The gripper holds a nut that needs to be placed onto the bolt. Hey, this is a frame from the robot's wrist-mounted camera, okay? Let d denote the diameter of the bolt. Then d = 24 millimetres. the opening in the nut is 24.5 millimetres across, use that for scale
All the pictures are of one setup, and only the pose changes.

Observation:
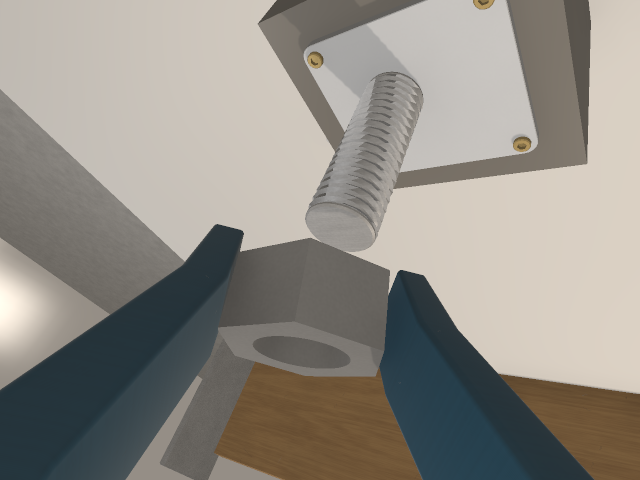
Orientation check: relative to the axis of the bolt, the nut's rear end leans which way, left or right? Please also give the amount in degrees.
12° right

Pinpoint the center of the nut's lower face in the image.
(313, 279)

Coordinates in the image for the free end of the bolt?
(338, 230)

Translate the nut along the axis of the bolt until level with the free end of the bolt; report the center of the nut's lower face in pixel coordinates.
(340, 216)

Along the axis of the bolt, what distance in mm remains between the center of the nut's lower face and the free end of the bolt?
22.9 mm

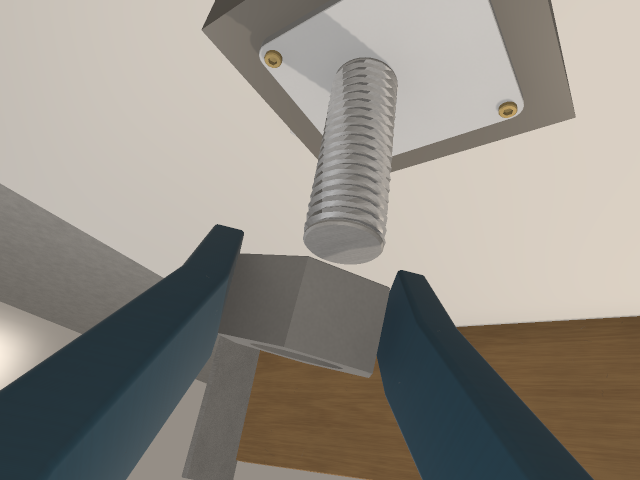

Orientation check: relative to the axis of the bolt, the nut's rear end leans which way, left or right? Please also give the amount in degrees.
5° left

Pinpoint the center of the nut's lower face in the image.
(315, 280)

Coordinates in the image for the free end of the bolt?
(342, 246)

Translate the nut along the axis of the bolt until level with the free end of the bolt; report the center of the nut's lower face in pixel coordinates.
(322, 242)

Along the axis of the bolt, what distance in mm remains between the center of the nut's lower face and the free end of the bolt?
12.3 mm

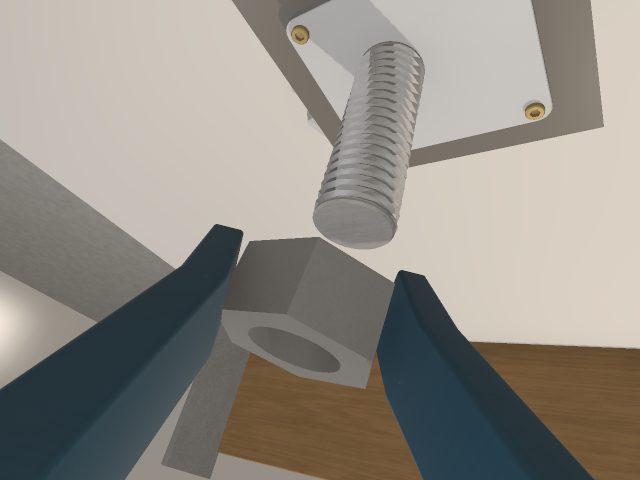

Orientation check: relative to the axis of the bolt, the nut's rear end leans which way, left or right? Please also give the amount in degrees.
5° left

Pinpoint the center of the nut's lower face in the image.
(320, 281)

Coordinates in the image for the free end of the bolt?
(352, 227)

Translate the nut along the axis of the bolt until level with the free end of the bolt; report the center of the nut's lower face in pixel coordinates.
(332, 236)

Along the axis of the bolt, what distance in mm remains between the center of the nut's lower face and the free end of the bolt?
14.9 mm

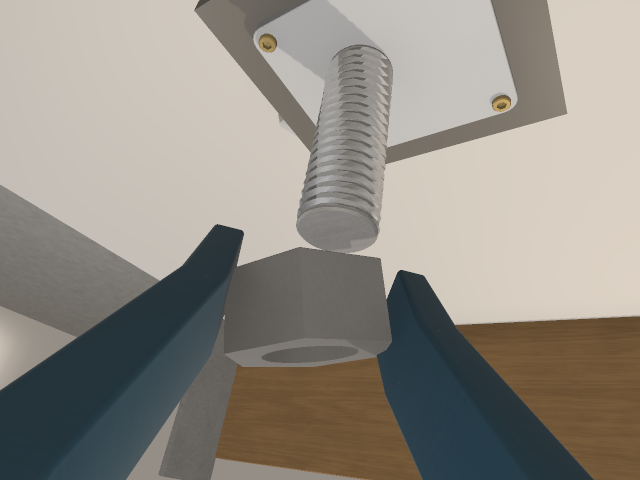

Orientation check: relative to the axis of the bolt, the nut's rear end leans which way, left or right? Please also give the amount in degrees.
13° right

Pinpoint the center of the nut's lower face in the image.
(305, 278)

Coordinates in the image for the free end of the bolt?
(336, 233)

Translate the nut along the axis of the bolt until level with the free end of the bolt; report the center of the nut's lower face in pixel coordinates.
(313, 235)

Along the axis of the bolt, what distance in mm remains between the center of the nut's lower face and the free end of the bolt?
13.7 mm

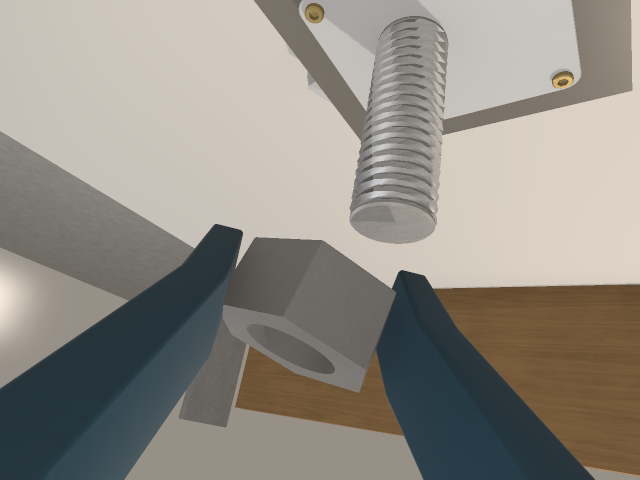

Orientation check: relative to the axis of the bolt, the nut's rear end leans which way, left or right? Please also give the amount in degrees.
14° left

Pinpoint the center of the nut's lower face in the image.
(323, 282)

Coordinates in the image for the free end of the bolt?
(391, 226)

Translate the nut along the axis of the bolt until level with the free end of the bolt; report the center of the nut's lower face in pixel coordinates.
(333, 227)

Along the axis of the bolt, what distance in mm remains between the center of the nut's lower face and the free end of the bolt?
16.9 mm

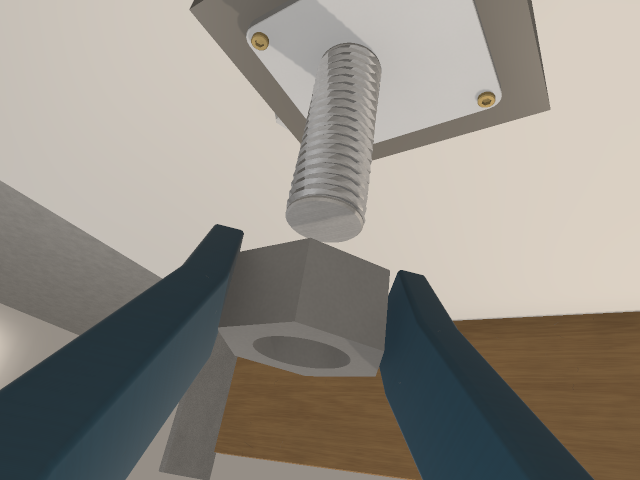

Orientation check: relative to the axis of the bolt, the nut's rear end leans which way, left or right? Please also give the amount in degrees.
0°

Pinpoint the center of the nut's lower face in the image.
(313, 279)

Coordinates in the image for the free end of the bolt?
(323, 223)

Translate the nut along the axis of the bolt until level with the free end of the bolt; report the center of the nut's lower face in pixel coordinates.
(323, 223)

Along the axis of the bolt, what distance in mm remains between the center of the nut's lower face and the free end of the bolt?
18.6 mm

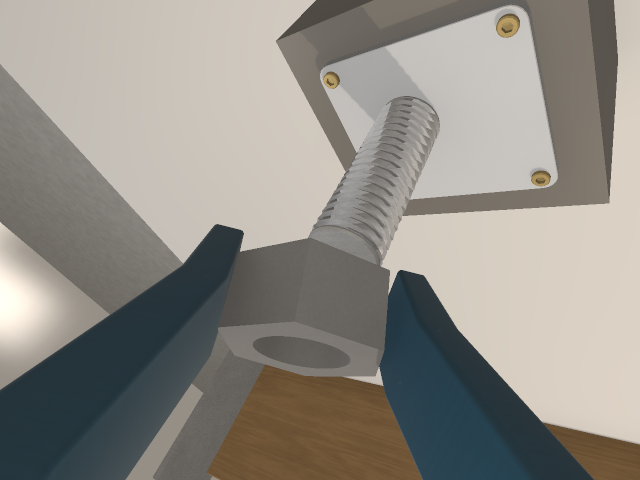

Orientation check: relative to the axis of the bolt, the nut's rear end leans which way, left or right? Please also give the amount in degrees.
17° right

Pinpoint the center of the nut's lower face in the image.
(313, 279)

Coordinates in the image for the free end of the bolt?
(341, 255)

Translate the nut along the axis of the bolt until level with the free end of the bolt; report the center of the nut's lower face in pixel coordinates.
(334, 241)

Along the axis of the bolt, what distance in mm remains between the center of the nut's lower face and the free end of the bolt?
14.3 mm

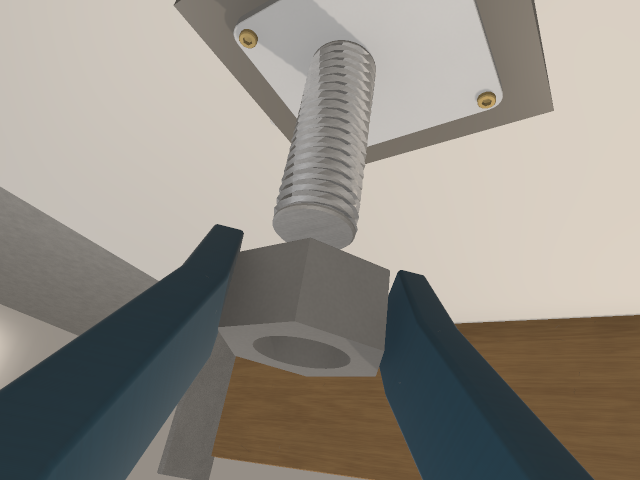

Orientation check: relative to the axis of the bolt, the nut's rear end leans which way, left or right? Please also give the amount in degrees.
0°

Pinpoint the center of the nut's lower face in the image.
(314, 279)

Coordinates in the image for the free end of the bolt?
(313, 232)

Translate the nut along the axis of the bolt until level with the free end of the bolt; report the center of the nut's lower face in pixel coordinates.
(320, 243)

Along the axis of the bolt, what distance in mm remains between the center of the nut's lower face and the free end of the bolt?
11.7 mm
